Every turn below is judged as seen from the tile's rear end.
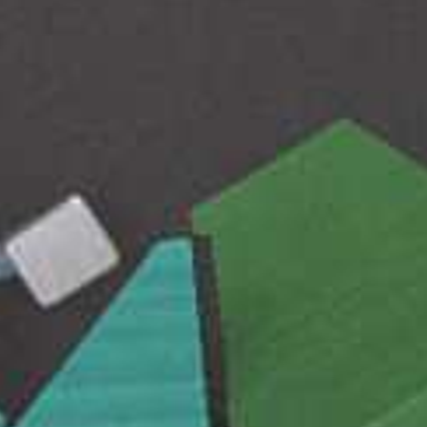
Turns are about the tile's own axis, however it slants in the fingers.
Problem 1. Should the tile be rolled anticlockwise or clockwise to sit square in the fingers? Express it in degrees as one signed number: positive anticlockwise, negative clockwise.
-27
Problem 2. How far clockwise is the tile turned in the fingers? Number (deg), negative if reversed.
-27
